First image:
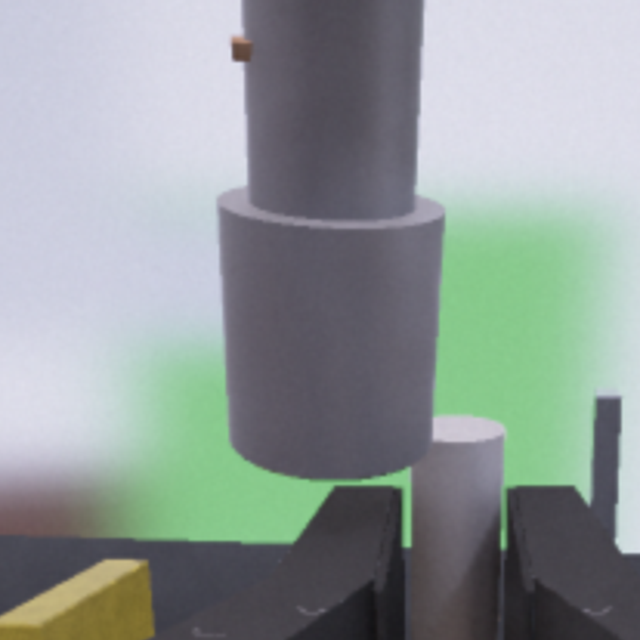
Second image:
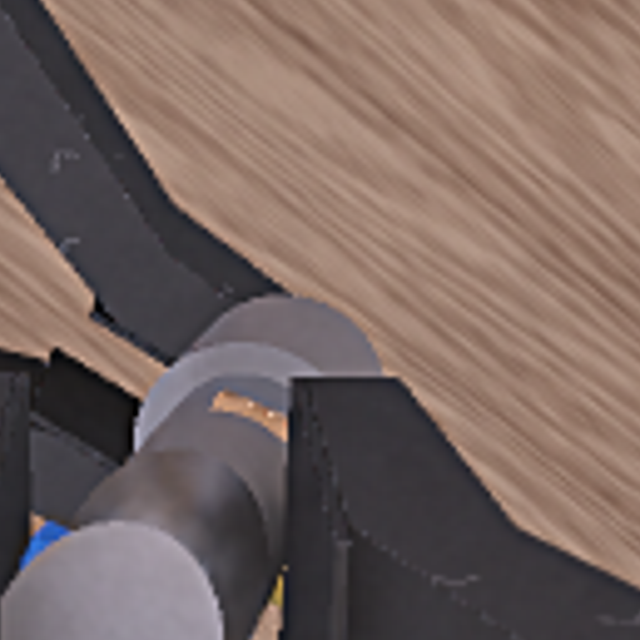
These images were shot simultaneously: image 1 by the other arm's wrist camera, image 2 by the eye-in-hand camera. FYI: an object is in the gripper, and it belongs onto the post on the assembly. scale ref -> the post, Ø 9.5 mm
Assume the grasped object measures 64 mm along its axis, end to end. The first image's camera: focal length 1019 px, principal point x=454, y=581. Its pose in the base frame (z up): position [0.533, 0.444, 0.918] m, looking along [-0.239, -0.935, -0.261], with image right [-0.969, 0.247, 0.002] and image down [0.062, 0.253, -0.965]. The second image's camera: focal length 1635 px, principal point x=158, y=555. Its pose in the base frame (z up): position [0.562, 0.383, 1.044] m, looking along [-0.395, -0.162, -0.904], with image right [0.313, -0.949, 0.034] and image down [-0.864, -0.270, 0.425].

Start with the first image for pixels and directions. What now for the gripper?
Swing the object's back end 3 degrees to the left and 6 degrees further from the camera, pivoting on its leading end. Shift the object 11.9 mm to the right and 10.0 mm further from the camera. Then guide it straight on.
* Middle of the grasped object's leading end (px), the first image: x=331, y=439
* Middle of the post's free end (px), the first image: x=457, y=428
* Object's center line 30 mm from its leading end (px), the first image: x=333, y=64
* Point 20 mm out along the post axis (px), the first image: x=460, y=215
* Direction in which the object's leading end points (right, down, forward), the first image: [-0.07, 0.86, 0.51]
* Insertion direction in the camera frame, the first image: [-0.01, 0.91, 0.42]
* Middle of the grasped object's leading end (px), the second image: x=285, y=394
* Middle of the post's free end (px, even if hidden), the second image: x=312, y=548
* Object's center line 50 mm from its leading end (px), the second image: x=155, y=590
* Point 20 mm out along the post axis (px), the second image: x=307, y=633
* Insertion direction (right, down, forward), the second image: [0.11, -0.35, 0.93]
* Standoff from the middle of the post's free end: 1.9 mm
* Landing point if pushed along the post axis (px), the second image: x=286, y=388
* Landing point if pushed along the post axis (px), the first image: x=332, y=459
